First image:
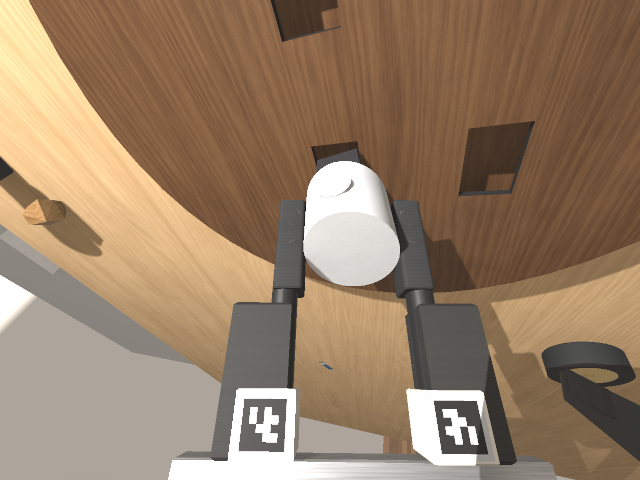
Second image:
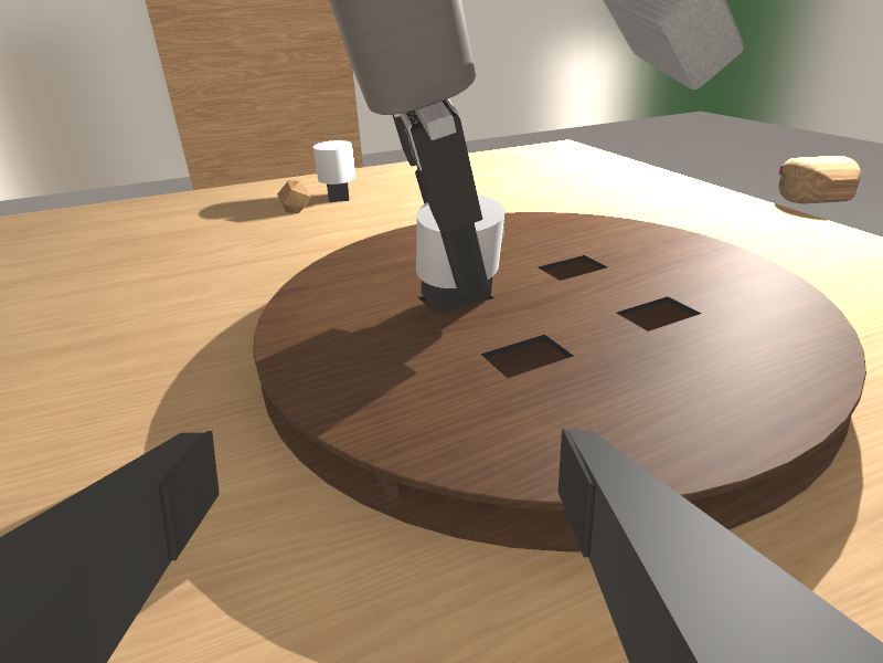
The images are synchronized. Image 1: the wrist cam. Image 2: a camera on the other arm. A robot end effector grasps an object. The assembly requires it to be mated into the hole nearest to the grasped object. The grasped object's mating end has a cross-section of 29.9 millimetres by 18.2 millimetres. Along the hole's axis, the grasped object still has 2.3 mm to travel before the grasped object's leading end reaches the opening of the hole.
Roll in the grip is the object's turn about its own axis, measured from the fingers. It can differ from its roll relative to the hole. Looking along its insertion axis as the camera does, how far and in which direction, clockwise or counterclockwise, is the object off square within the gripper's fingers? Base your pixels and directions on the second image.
It's 19° counterclockwise off square in the fingers.
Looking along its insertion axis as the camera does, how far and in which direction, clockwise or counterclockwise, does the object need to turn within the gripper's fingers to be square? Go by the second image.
It needs to turn 19° clockwise in the fingers.
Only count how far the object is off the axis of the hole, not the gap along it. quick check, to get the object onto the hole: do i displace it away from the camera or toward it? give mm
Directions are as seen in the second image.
away from the camera, 2.9 mm
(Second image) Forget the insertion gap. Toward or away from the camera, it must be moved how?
Away from the camera
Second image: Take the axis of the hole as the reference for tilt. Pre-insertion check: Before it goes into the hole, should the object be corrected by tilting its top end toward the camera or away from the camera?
Its top end should be tilted 11° away from the camera.
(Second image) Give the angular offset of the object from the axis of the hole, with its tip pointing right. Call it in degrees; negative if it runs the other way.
-5
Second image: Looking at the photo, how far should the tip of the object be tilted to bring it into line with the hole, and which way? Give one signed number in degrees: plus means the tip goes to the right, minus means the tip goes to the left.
5°
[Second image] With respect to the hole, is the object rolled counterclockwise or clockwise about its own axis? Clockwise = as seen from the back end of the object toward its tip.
Counterclockwise
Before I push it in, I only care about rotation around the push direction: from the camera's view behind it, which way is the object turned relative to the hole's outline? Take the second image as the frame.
Counterclockwise
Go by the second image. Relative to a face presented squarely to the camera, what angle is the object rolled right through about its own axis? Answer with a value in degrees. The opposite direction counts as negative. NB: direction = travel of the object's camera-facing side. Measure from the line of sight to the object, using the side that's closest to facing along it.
35
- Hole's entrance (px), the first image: [340, 175]
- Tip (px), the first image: [345, 179]
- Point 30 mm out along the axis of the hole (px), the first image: [328, 217]
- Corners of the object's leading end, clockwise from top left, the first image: [318, 159], [355, 148], [368, 197], [336, 205]
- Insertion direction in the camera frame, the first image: [0.21, -0.74, 0.64]
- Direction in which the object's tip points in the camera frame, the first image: [0.01, -0.73, 0.68]
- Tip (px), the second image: [455, 296]
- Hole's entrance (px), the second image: [455, 297]
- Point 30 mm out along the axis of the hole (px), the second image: [453, 242]
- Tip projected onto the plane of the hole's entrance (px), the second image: [456, 300]
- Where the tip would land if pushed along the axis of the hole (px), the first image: [345, 176]
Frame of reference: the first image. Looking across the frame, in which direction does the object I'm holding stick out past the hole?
To the right.
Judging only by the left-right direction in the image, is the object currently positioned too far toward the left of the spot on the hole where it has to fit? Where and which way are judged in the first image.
No
